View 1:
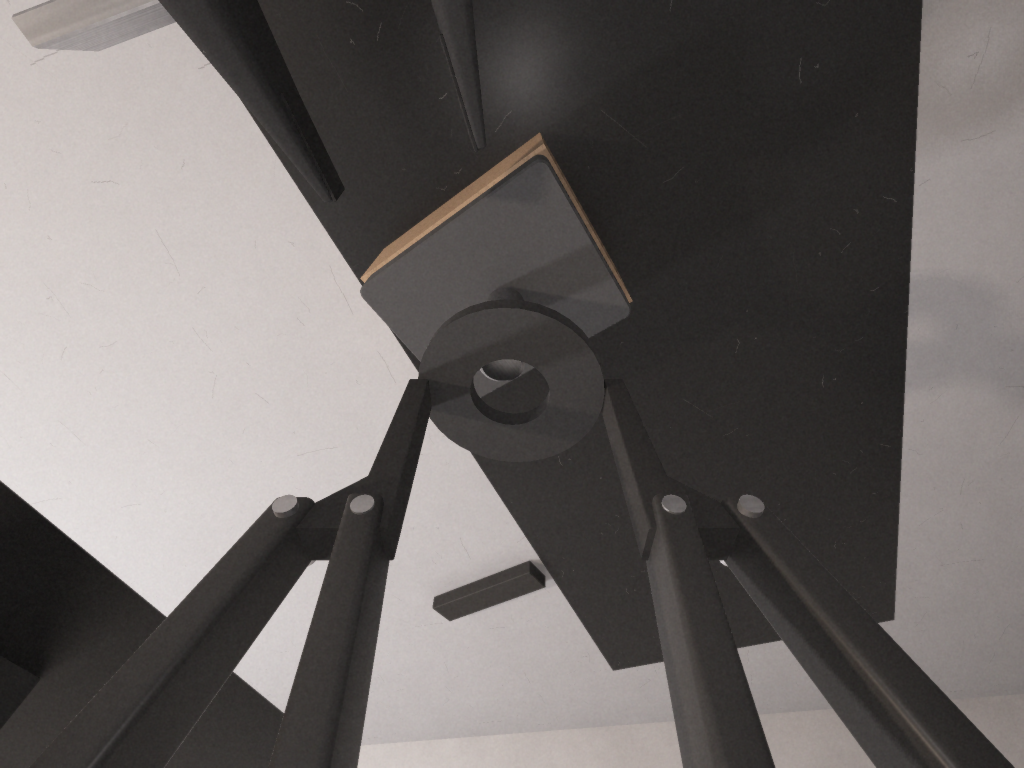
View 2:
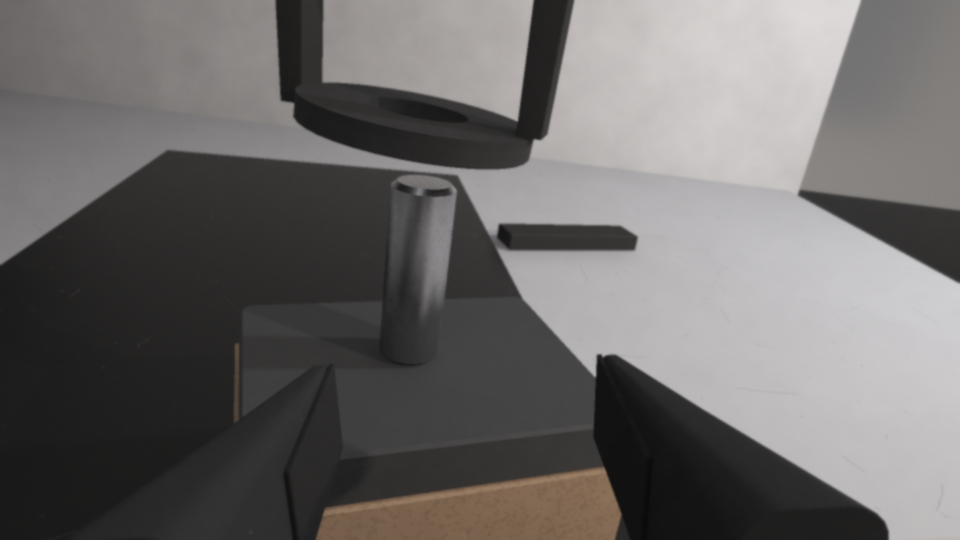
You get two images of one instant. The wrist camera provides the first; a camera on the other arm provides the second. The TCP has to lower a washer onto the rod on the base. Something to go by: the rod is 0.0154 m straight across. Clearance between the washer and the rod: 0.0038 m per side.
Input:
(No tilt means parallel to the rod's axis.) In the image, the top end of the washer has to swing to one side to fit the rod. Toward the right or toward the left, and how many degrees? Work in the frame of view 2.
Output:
Toward the left, 4°
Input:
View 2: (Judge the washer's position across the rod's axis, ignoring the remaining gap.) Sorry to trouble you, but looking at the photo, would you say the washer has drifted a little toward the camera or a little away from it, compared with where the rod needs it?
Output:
away
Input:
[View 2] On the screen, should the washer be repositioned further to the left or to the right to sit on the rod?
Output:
It should be repositioned further to the right.
